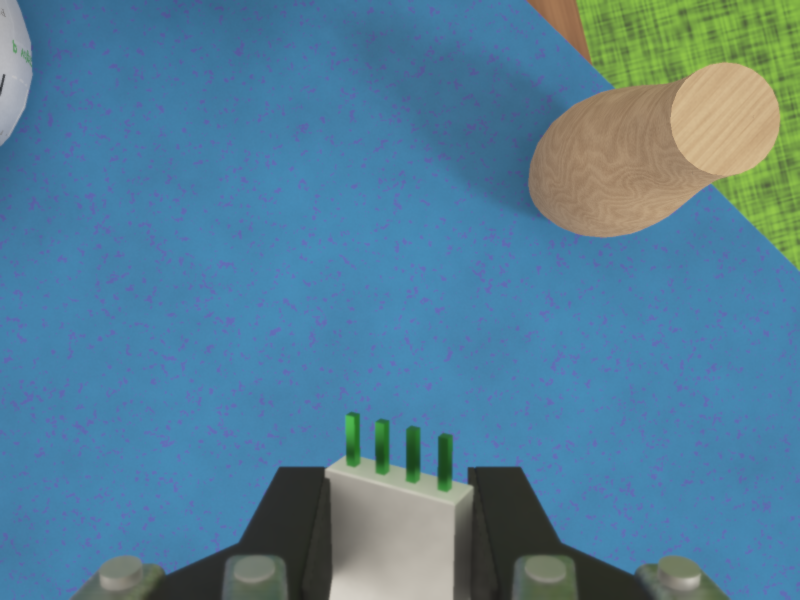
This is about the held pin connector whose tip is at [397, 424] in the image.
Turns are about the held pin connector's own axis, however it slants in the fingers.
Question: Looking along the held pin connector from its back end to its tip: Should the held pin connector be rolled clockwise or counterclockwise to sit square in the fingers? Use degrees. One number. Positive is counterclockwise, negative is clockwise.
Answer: -30
